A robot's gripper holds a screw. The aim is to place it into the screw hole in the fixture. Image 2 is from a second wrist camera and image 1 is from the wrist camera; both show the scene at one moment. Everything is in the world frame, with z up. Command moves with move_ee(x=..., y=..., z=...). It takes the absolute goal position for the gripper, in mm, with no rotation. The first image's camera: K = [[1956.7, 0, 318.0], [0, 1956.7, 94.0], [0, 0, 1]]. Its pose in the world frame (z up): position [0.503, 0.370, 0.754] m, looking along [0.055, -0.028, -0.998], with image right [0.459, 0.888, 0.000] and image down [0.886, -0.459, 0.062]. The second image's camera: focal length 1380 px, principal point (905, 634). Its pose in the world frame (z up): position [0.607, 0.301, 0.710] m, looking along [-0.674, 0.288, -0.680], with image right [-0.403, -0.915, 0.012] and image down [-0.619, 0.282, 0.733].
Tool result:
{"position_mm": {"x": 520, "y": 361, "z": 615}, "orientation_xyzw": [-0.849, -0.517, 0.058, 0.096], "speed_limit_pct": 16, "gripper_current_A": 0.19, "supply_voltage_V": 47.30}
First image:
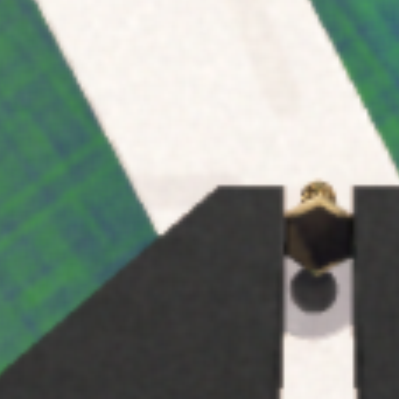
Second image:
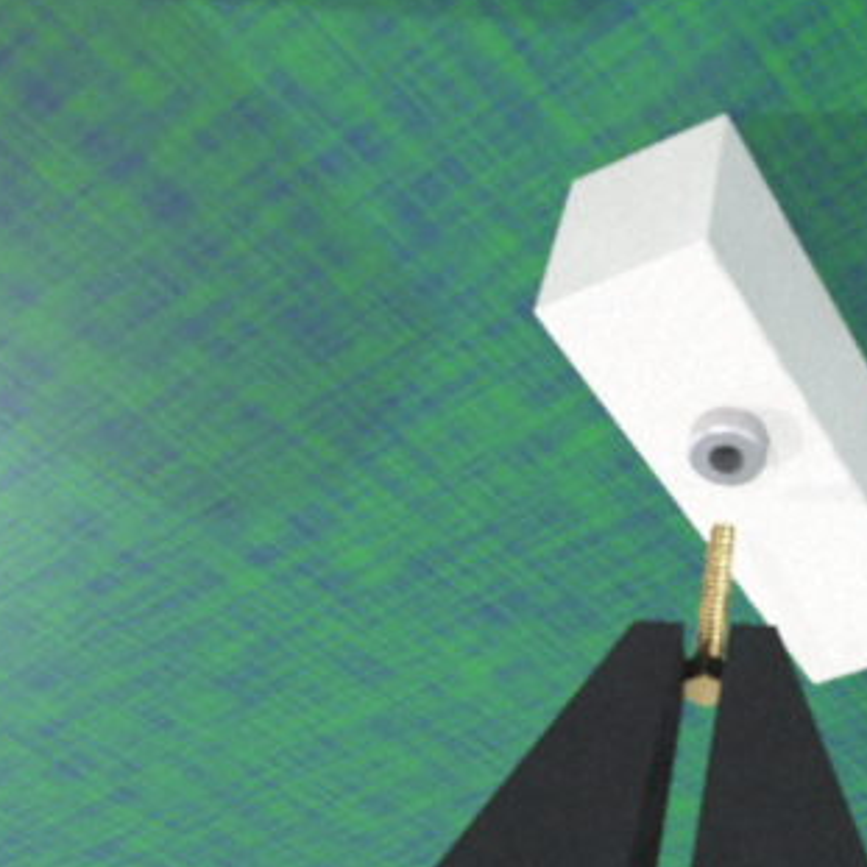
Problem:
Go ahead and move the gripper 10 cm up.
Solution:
move_ee(x=520, y=361, z=715)
